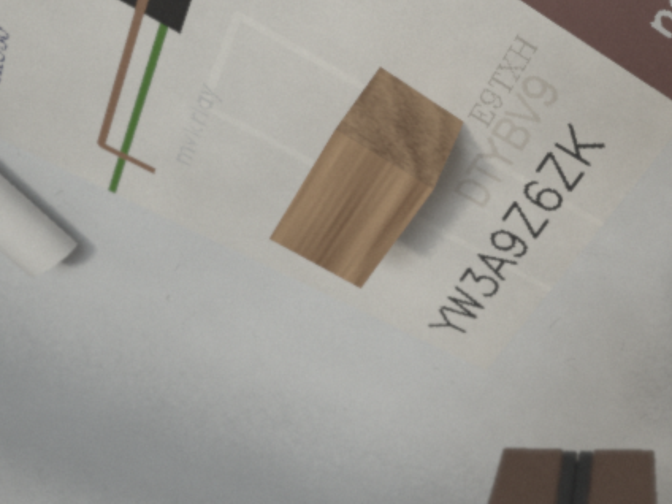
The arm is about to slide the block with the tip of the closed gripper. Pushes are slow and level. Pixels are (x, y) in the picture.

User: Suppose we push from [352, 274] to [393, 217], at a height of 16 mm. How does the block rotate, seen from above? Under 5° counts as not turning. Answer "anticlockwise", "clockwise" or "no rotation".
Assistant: anticlockwise
